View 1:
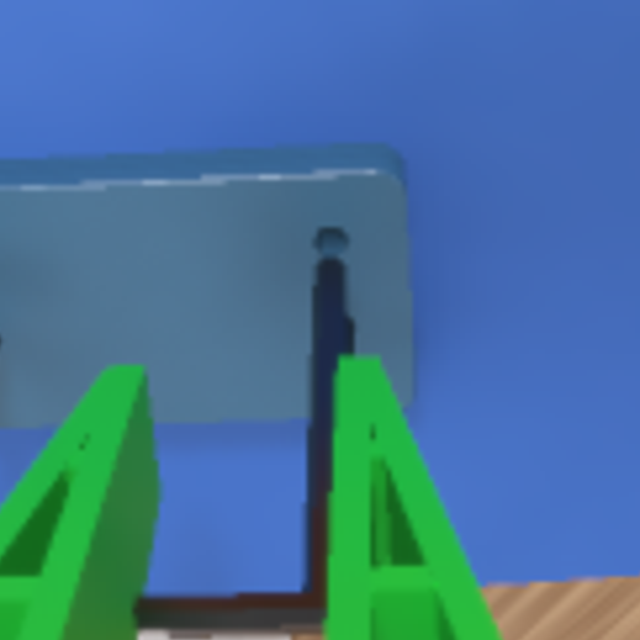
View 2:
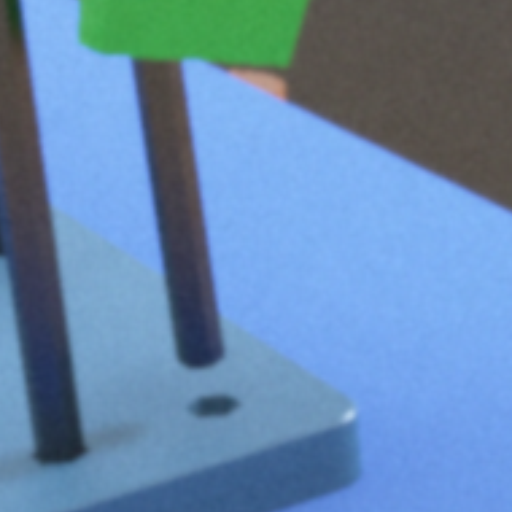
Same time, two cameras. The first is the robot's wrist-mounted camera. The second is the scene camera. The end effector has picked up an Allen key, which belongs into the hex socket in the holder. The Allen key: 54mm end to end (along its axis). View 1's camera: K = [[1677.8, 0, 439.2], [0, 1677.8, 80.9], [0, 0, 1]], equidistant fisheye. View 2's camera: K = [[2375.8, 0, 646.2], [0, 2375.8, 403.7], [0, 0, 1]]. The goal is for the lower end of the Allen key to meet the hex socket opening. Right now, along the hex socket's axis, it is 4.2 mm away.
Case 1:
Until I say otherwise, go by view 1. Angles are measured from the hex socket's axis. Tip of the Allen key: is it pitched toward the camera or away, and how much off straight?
Toward, 2°
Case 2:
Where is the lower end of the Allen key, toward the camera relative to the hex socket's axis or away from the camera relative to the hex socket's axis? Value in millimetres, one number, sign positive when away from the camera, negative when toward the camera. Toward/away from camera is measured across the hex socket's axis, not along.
1
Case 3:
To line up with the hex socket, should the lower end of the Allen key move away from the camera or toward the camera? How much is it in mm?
Toward, 1 mm
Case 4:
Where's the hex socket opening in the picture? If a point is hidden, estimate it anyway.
x=331, y=241
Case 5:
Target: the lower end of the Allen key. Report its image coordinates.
x=330, y=266
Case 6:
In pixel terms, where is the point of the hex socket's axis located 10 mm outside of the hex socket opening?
x=331, y=294
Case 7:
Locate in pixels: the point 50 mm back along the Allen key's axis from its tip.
x=322, y=596
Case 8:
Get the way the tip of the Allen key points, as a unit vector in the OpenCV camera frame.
[-0.03, -0.55, 0.83]
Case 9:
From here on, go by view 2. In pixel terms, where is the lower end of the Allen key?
x=201, y=361
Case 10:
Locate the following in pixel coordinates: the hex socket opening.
x=213, y=405
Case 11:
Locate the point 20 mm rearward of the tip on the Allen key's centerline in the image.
x=166, y=130
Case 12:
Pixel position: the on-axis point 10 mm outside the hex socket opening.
x=200, y=295
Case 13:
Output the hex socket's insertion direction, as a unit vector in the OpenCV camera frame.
[0.02, 0.90, 0.43]
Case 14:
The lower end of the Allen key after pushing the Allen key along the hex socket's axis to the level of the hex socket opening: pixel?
x=207, y=407
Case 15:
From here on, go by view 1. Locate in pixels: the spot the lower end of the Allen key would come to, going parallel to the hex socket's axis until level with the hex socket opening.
x=330, y=245
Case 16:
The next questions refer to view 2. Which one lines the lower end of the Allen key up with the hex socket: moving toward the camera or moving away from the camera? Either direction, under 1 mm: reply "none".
none
